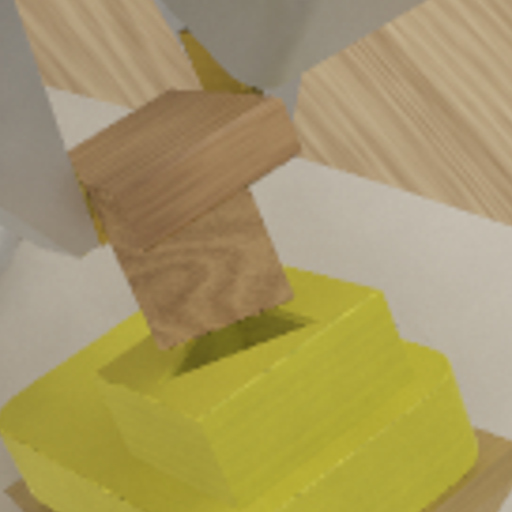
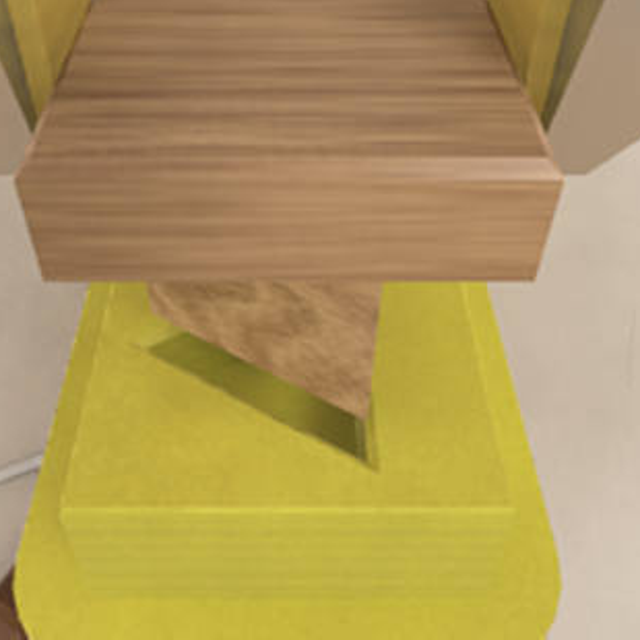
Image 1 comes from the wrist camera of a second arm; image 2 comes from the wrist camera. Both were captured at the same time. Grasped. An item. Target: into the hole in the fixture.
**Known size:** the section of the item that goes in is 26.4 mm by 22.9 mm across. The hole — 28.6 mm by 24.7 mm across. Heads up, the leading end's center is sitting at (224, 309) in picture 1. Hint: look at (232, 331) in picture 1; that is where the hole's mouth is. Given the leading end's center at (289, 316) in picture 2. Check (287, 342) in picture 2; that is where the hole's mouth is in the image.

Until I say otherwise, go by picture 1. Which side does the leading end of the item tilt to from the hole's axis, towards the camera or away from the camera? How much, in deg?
0 degrees
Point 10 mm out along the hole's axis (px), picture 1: (212, 286)
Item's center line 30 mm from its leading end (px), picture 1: (161, 169)
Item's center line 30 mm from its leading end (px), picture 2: (289, 96)
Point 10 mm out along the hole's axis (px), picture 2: (287, 284)
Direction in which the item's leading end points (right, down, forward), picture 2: [0.00, 0.78, 0.62]
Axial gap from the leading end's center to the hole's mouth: 4.7 mm
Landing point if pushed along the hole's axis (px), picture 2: (289, 343)
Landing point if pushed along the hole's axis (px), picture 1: (233, 331)
